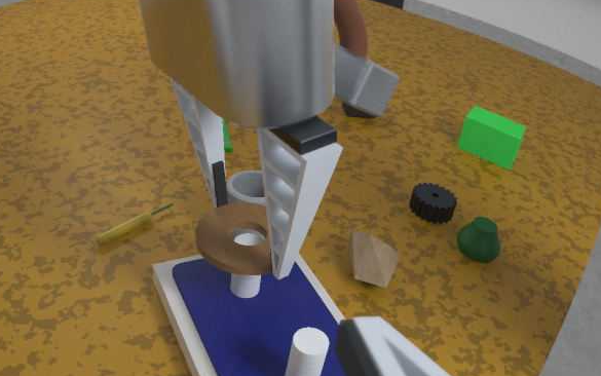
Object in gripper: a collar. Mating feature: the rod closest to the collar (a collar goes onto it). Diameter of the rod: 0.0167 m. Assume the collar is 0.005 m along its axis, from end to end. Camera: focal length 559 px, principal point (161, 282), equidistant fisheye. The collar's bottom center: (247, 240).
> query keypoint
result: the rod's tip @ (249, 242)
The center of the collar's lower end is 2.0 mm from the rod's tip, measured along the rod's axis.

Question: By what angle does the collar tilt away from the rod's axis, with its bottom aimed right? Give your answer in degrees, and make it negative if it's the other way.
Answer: 0
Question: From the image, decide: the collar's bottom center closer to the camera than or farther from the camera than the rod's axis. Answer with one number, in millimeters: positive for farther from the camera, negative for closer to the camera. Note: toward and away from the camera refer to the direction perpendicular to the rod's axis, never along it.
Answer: -0.8
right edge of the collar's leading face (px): (298, 245)
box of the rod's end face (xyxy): [233, 233, 264, 252]
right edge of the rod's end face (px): (264, 244)
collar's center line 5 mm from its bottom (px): (247, 233)
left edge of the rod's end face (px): (234, 241)
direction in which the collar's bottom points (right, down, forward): [0.03, 0.72, 0.69]
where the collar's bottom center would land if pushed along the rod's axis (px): (246, 243)
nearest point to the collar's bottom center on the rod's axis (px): (249, 240)
